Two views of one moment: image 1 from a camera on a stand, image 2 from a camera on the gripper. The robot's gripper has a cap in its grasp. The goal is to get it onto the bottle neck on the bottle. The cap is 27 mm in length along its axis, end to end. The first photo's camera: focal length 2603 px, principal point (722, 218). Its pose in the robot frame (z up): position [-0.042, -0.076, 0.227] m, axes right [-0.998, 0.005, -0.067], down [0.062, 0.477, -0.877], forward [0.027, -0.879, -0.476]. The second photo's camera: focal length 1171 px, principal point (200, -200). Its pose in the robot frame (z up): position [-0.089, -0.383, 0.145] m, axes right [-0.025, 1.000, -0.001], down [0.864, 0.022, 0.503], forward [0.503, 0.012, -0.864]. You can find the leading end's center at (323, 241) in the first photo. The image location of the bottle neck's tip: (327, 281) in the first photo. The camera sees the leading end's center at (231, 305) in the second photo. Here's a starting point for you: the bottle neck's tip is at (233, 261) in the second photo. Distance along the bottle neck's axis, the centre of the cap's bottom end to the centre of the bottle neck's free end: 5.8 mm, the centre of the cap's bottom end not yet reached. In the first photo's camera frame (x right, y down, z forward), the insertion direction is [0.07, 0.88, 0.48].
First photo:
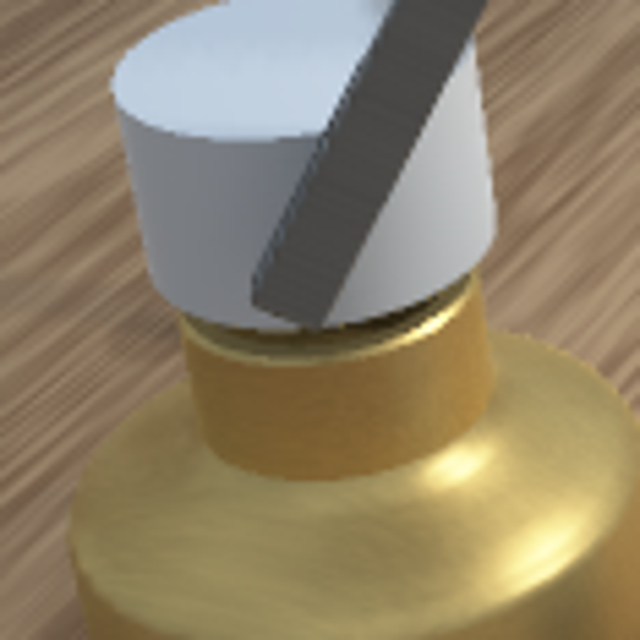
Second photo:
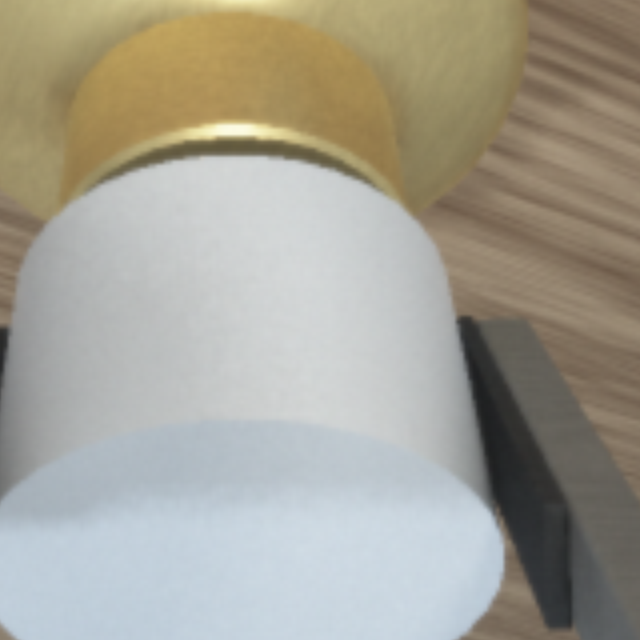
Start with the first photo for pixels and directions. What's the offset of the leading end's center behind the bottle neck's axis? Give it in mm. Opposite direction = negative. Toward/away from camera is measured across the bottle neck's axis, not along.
0.2
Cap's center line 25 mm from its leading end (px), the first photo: (296, 70)
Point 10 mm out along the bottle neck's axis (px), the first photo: (316, 215)
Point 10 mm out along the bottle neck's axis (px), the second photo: (235, 342)
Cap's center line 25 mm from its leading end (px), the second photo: (238, 555)
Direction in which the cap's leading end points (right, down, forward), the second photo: [0.00, -0.50, 0.86]
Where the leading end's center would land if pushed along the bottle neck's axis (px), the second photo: (230, 259)
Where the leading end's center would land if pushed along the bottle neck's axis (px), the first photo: (329, 280)
